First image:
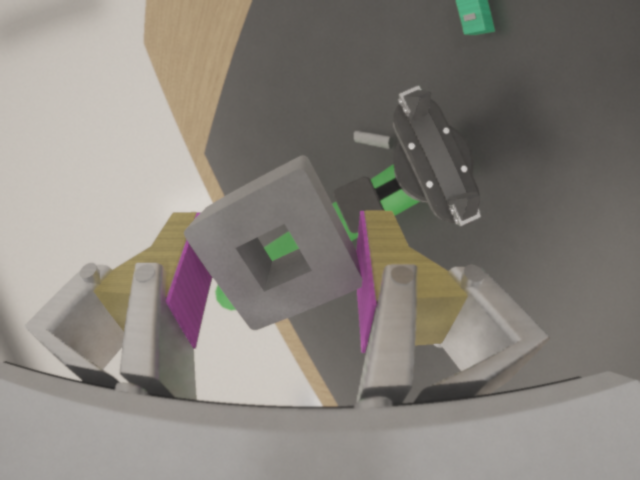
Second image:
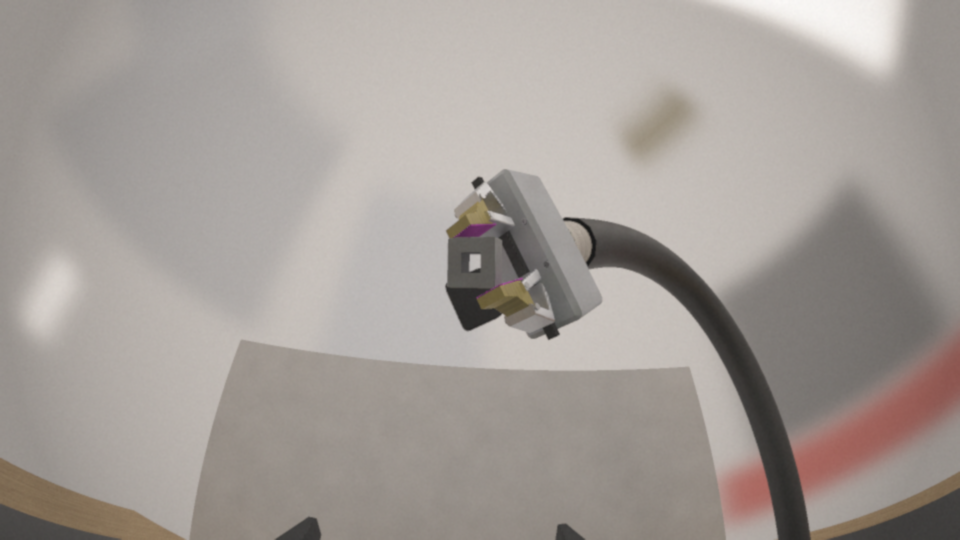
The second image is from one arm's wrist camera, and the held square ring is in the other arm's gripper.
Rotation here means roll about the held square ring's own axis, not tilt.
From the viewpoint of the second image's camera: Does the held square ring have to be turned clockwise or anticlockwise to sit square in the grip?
Anticlockwise
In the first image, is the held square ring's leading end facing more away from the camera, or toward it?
Away
